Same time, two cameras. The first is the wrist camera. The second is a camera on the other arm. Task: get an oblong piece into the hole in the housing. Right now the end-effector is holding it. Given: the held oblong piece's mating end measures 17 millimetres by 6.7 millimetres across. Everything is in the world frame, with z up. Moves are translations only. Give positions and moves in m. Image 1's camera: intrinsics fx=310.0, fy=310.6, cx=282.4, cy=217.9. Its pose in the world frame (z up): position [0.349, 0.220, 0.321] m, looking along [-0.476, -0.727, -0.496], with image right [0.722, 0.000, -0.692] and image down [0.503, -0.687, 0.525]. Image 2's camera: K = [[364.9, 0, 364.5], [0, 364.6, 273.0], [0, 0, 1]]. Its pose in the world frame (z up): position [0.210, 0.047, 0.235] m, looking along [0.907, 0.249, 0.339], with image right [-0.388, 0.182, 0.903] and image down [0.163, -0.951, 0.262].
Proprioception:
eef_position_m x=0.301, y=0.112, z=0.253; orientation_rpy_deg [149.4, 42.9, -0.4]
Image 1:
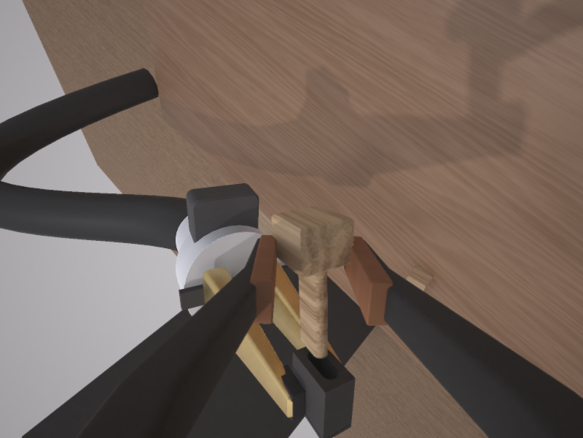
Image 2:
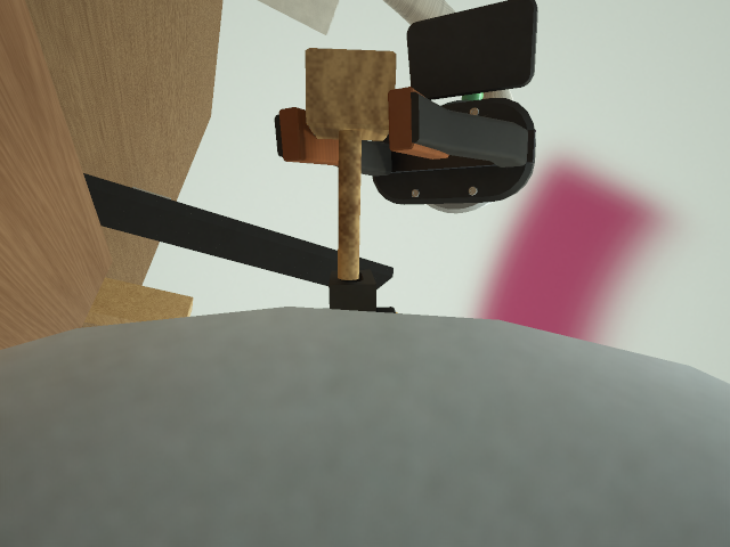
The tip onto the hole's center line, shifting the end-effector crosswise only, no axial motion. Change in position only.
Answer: x=0.007, y=0.004, z=0.003
